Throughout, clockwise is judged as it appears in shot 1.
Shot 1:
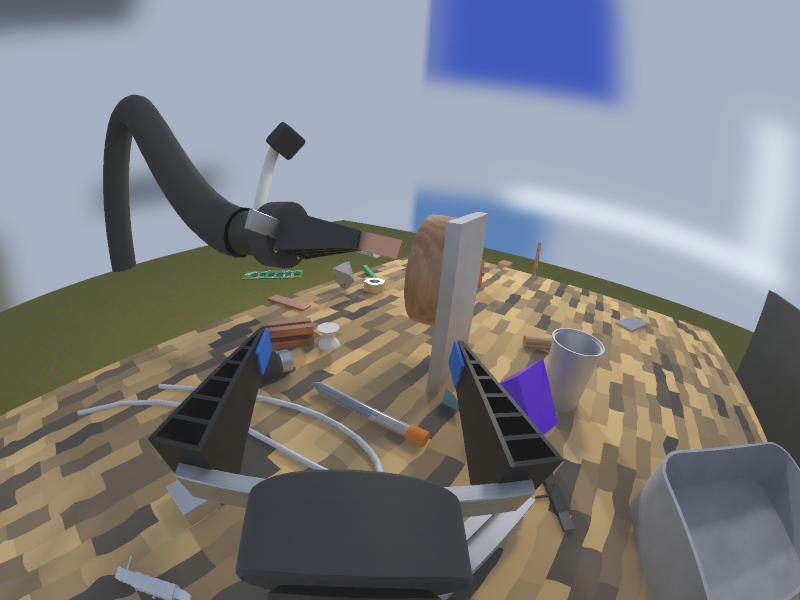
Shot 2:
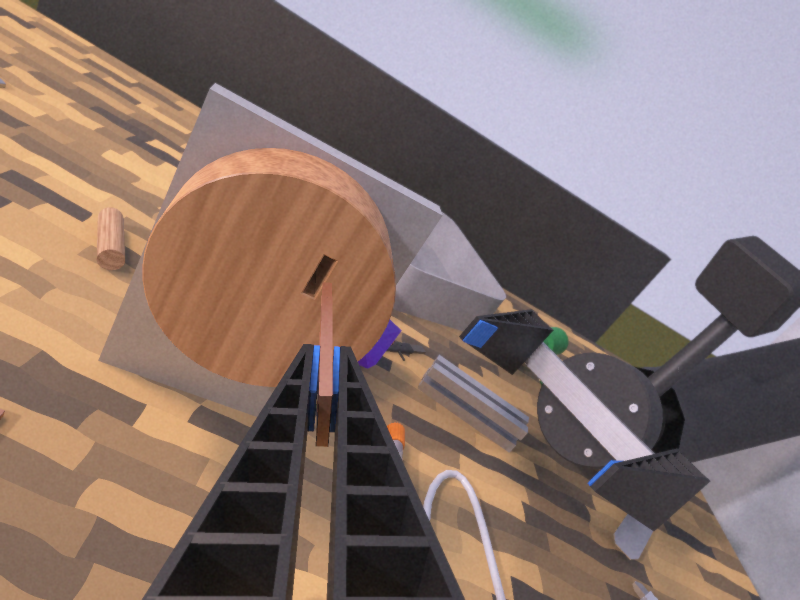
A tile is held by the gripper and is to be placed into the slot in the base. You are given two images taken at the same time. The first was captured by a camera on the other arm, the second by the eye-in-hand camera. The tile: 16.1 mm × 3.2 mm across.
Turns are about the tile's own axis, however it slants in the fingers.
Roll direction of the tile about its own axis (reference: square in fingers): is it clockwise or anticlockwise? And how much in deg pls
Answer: 0 degrees
